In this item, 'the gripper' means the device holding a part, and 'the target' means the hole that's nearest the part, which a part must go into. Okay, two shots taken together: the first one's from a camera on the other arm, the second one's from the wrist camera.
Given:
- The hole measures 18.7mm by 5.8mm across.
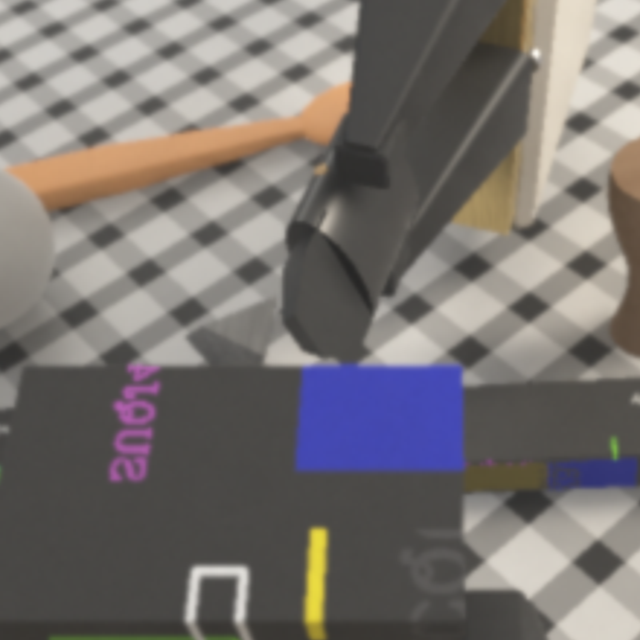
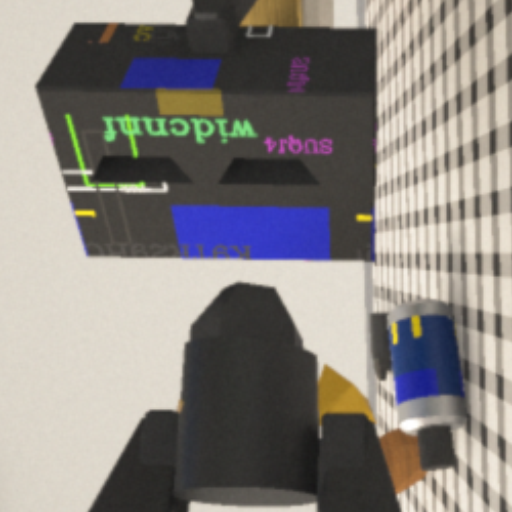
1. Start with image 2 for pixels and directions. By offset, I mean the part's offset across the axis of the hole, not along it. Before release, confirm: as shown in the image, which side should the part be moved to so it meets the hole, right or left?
Left
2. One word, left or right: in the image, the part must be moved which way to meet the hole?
left
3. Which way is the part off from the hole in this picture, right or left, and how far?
Right, 1.2 mm
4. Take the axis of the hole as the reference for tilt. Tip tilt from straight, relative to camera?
15° toward the camera.
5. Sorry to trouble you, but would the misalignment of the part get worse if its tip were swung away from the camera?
No
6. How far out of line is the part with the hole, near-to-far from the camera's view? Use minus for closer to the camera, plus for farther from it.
+2.3 mm
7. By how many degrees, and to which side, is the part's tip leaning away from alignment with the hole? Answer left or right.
8 degrees, left
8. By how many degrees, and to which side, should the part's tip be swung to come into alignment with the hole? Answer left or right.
8 degrees, right
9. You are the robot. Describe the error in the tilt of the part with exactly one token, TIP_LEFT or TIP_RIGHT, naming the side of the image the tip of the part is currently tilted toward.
TIP_LEFT
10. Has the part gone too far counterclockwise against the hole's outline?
No
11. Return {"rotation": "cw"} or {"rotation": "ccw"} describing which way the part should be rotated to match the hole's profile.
{"rotation": "ccw"}
